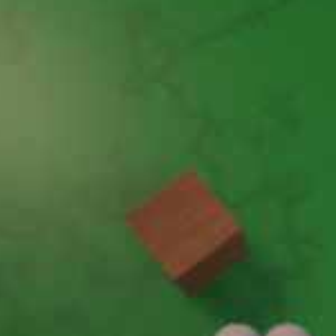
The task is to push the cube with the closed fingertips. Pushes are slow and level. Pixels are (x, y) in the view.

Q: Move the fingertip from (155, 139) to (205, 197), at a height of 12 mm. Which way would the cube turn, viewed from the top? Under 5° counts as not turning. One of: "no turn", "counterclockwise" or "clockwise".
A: clockwise
